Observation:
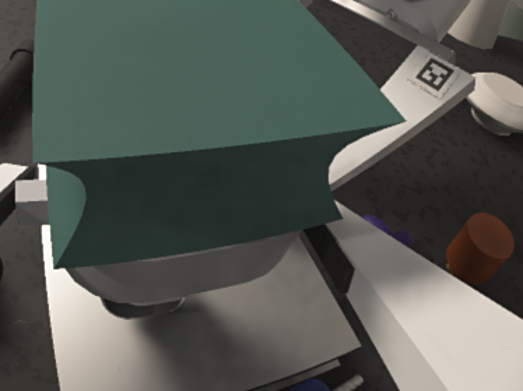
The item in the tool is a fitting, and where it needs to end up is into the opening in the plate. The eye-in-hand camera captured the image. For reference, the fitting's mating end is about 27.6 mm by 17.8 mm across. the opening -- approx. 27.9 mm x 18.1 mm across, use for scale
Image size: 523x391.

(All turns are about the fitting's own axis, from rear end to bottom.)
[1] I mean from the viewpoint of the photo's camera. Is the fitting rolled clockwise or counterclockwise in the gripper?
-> Counterclockwise
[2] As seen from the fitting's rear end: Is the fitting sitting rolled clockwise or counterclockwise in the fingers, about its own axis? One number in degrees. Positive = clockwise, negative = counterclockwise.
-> -18
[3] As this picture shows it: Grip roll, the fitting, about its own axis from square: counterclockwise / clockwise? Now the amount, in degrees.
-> Counterclockwise, 18°
